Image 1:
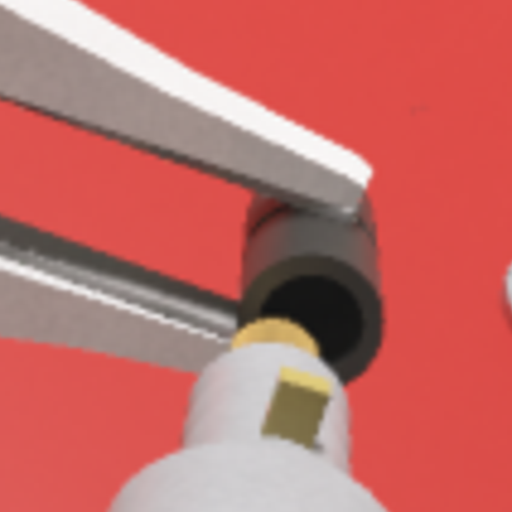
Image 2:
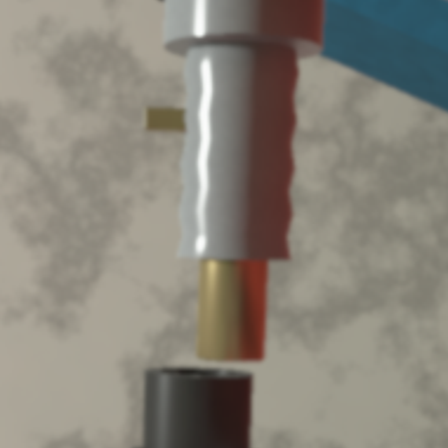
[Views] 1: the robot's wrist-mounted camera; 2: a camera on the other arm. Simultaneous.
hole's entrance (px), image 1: (310, 324)
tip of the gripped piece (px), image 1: (272, 361)
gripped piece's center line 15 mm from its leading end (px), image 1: (265, 450)
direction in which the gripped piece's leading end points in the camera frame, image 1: [-0.01, -0.22, 0.97]
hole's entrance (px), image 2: (198, 371)
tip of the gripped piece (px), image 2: (230, 359)
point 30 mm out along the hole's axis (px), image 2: (208, 74)
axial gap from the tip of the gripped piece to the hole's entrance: 1.6 mm
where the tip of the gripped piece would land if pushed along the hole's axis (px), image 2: (229, 374)
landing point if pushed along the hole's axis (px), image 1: (273, 353)

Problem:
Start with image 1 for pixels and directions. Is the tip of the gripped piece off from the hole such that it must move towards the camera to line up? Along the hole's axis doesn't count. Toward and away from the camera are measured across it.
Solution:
yes

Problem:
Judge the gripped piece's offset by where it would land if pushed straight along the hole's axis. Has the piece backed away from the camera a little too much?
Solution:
Yes

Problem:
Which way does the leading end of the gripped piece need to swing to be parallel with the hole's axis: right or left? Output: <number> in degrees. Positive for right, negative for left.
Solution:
-1

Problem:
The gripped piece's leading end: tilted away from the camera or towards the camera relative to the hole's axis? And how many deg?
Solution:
0°

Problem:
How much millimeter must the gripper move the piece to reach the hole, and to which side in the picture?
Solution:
2.8 mm to the right

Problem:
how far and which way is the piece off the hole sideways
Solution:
2.8 mm left
